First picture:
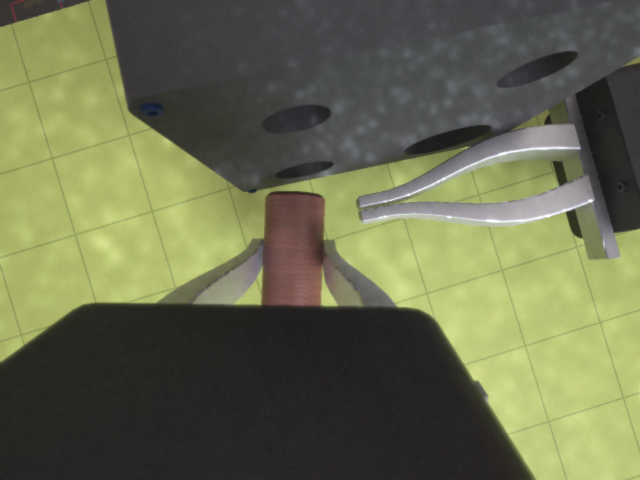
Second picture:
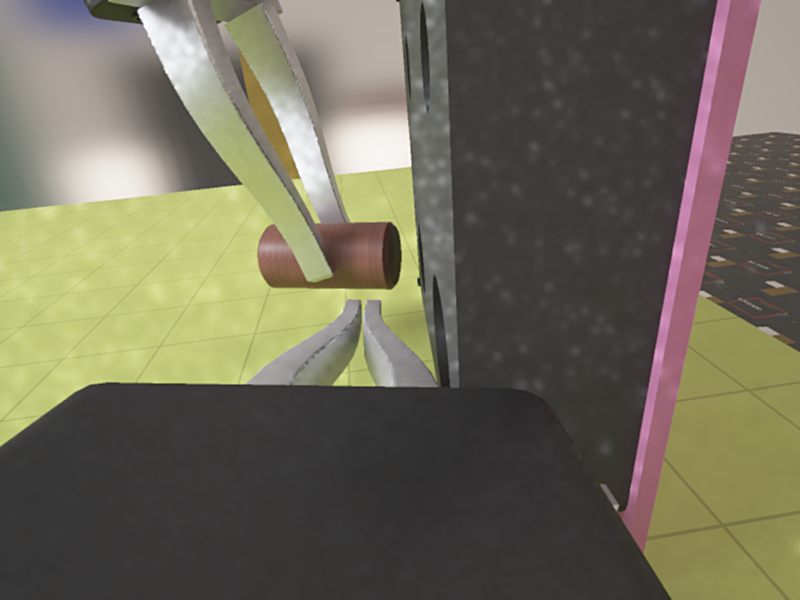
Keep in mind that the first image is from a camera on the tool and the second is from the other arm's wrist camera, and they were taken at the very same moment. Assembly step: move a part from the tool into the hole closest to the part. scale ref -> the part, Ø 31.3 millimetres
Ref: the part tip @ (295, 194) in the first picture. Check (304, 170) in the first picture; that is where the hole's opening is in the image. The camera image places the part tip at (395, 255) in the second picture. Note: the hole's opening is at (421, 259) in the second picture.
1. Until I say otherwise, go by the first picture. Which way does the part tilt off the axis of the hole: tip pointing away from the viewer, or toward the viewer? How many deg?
0°
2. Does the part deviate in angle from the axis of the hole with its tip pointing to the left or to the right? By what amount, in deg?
Right, 14°
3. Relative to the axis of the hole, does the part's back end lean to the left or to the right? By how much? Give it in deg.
Left, 14°
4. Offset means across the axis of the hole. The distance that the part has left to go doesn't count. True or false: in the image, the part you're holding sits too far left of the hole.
True
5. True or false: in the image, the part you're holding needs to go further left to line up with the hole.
False
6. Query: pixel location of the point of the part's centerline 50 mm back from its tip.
(291, 290)
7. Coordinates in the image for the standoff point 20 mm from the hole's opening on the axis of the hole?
(312, 207)
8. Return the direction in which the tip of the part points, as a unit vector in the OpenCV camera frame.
[0.04, -1.00, 0.01]
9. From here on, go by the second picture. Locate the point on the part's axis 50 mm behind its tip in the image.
(294, 256)
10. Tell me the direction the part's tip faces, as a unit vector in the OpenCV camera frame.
[0.97, 0.02, -0.23]
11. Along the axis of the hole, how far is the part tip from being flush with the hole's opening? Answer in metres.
0.0116 m
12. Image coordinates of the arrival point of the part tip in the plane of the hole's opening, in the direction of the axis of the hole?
(420, 253)
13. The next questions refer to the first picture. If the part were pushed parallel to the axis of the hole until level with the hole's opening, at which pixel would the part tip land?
(291, 173)
